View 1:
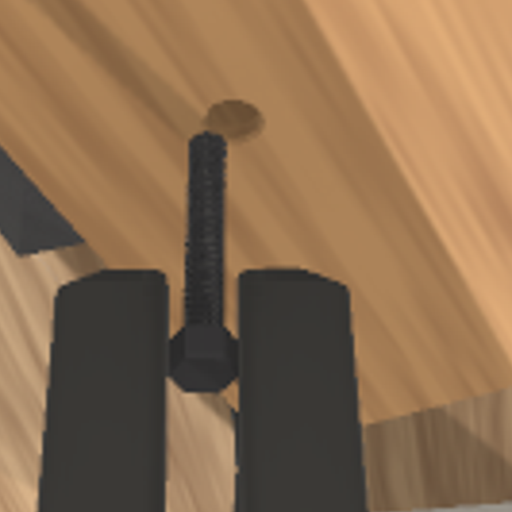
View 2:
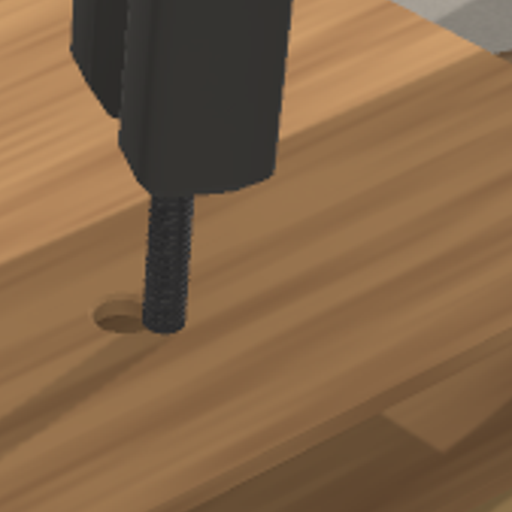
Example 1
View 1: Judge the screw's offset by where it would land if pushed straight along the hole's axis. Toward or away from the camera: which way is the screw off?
Away from the camera
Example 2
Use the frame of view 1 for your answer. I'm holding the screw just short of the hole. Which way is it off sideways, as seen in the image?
Left.
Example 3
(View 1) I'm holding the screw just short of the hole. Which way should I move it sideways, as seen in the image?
Right.
